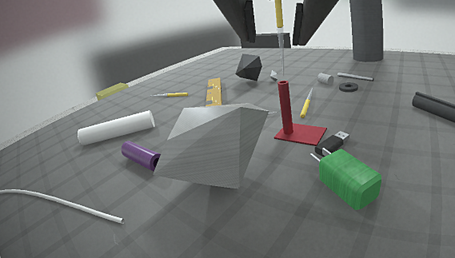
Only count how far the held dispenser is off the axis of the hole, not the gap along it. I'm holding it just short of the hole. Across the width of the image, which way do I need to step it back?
To the left.
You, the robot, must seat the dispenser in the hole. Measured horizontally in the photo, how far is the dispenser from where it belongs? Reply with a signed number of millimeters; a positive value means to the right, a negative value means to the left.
+1.5 mm
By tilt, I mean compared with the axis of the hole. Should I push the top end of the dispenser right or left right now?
Left
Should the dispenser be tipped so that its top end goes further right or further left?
left
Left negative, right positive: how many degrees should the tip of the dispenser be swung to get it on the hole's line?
2°
